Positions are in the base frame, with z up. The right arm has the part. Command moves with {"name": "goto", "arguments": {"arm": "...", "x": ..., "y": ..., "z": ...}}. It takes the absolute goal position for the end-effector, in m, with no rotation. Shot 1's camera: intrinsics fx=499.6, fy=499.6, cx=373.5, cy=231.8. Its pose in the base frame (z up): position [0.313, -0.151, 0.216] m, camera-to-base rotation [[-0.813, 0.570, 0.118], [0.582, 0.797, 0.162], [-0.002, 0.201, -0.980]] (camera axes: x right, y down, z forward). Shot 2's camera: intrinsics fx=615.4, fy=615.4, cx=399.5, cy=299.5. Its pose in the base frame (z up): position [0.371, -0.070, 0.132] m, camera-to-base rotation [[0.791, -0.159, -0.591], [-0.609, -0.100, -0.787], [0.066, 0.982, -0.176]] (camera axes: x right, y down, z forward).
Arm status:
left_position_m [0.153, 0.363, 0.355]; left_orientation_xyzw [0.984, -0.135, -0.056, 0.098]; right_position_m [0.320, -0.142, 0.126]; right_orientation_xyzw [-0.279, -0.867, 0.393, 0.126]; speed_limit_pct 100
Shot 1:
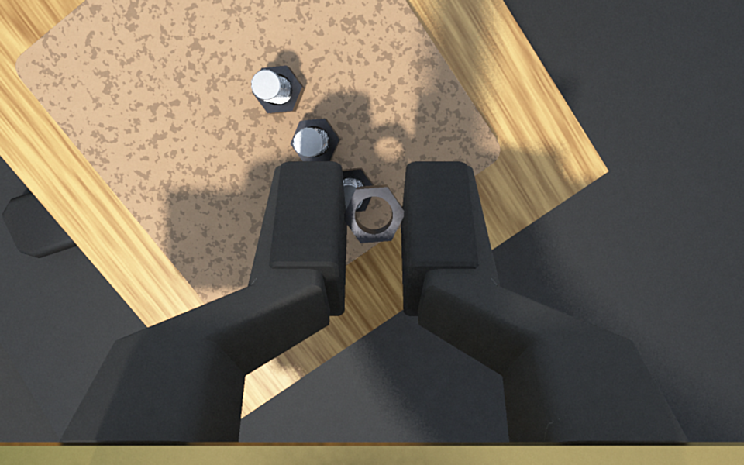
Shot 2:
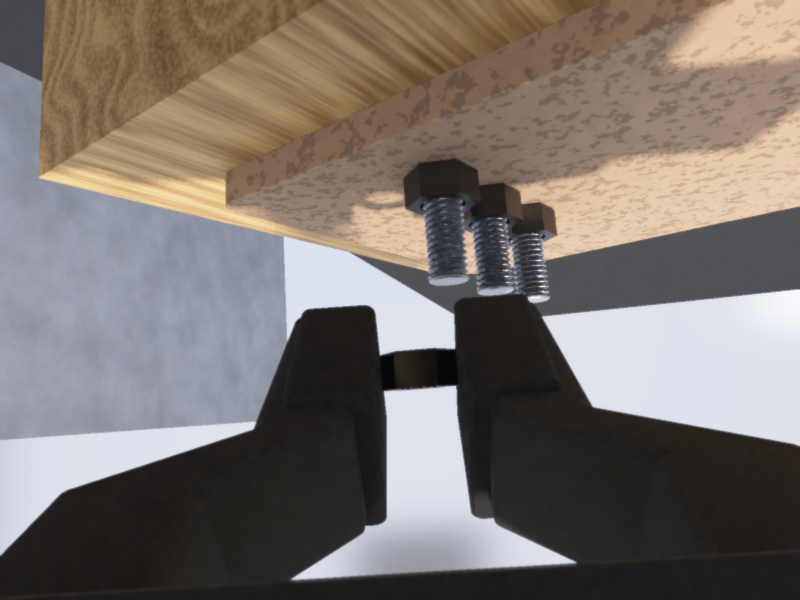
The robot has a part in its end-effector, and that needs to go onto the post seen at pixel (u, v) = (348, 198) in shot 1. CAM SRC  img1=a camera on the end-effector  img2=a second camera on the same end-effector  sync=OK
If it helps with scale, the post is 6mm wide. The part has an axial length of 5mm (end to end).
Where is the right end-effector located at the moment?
[0.320, -0.142, 0.126]

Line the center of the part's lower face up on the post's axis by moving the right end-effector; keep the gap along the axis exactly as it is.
{"name": "goto", "arguments": {"arm": "right", "x": 0.324, "y": -0.146, "z": 0.126}}
